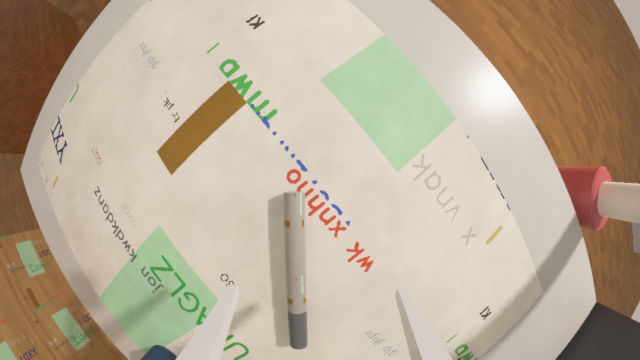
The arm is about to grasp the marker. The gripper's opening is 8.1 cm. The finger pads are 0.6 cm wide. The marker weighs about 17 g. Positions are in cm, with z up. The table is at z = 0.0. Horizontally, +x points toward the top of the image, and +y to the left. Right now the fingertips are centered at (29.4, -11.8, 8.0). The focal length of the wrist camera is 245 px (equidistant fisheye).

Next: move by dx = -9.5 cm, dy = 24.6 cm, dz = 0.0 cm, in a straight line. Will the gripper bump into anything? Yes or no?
No
